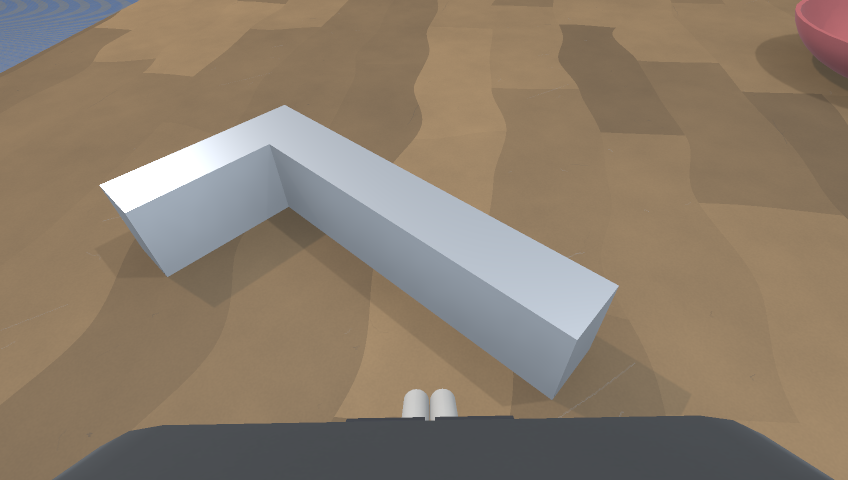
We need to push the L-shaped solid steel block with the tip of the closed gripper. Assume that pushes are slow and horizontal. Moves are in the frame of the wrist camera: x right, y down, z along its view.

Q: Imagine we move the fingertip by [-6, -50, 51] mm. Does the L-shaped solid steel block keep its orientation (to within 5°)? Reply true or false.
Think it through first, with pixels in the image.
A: The push goes from [429, 416] to [413, 241].
In the image, it goes mostly up.
The center of mass is at [339, 215]. Projected to the push's height, it's at [342, 229].
The push's line passes right of the center of mass.
Pushing up, right of the center of mass, turns it counterclockwise.
Answer: false
